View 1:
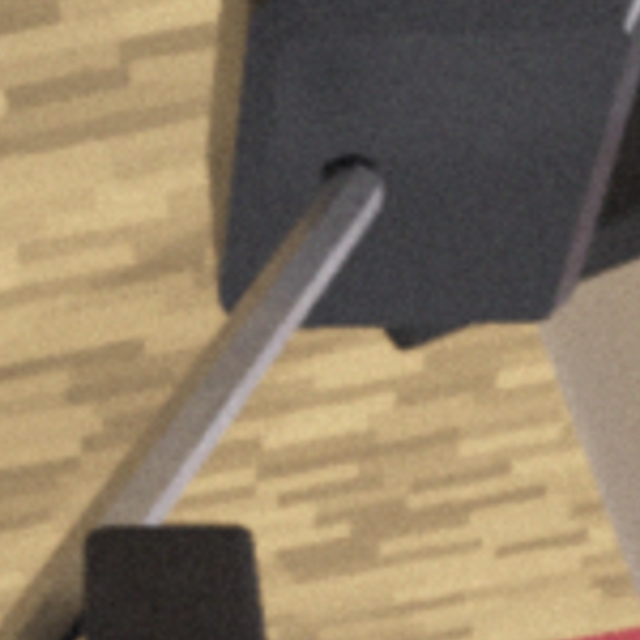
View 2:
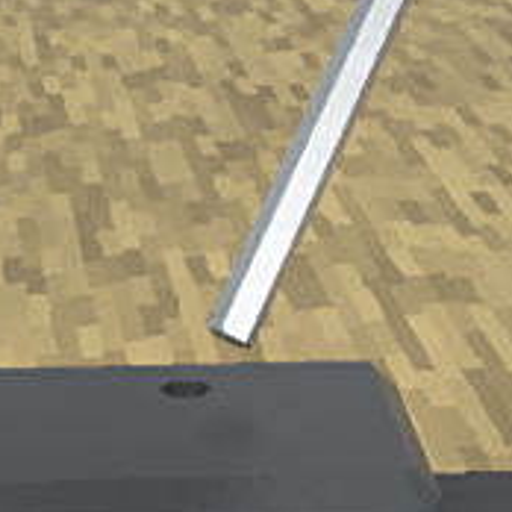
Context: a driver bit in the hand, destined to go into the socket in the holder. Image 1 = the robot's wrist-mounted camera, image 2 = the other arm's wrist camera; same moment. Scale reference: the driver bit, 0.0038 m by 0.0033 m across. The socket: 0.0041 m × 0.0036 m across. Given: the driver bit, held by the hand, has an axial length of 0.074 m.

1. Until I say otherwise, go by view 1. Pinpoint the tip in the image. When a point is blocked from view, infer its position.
(359, 187)
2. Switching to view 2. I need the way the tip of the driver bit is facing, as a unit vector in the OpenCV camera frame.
[-0.42, 0.90, -0.13]
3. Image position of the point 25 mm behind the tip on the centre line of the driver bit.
(364, 45)
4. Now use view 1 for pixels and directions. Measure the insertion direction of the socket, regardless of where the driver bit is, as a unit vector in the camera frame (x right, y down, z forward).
[-0.01, -0.83, 0.56]
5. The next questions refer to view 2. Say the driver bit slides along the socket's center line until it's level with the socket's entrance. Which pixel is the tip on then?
(228, 388)
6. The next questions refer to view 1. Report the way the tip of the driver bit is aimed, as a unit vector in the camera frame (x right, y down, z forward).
[0.42, -0.43, 0.80]
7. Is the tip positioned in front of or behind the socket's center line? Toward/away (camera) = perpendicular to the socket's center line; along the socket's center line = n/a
In front
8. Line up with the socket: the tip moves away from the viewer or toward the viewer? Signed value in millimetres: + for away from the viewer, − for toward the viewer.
3
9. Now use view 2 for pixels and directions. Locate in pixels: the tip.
(228, 339)
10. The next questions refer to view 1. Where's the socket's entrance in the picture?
(348, 170)
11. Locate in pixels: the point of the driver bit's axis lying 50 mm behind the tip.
(90, 561)
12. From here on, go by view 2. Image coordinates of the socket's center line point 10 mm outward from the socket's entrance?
(184, 260)
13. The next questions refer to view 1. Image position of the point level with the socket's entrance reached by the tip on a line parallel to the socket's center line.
(353, 142)
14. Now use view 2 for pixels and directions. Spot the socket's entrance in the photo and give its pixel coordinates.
(186, 389)
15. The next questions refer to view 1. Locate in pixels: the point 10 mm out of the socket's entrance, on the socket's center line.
(363, 289)
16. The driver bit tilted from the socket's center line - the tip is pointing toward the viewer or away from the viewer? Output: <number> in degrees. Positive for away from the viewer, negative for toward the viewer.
32
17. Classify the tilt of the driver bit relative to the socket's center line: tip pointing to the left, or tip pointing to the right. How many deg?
Right, 19°
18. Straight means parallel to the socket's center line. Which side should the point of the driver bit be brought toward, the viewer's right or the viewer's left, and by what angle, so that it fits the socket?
The viewer's left, 19°
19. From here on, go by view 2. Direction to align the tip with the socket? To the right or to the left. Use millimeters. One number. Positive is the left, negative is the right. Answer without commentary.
3
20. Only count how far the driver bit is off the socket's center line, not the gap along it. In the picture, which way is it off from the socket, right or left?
right
